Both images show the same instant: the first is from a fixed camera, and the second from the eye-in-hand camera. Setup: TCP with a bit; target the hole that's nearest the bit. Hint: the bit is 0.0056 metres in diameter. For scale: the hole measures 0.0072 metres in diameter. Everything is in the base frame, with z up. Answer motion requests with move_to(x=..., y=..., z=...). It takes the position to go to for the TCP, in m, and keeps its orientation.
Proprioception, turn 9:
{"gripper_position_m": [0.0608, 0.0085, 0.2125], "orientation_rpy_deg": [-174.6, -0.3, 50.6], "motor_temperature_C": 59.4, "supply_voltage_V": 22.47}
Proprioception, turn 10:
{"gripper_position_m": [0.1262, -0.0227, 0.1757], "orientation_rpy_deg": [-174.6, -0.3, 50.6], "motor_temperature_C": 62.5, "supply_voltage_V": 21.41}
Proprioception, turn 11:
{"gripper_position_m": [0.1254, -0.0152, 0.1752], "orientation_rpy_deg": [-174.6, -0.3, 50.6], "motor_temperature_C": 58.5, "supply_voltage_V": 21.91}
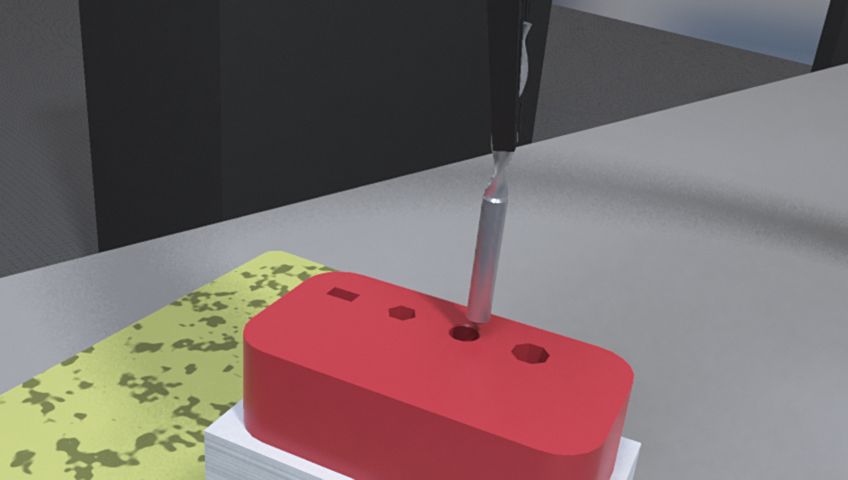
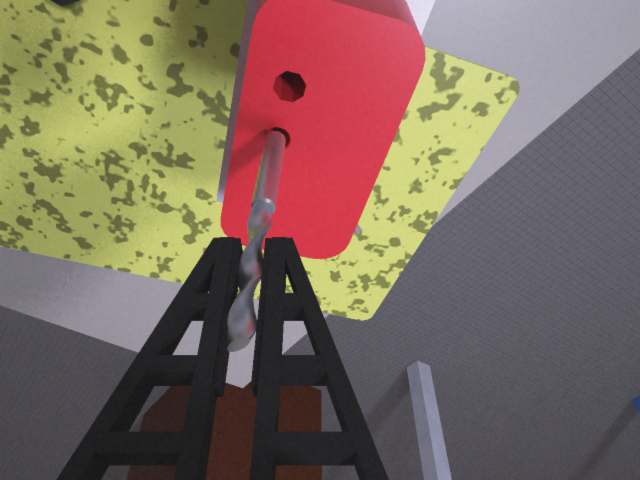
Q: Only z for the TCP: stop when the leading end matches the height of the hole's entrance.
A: move_to(x=0.1254, y=-0.0152, z=0.1711)
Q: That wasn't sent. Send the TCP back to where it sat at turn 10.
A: move_to(x=0.1262, y=-0.0227, z=0.1757)
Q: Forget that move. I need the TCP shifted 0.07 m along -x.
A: move_to(x=0.0554, y=-0.0152, z=0.1752)
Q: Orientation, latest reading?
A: [-174.6, -0.3, 50.6]
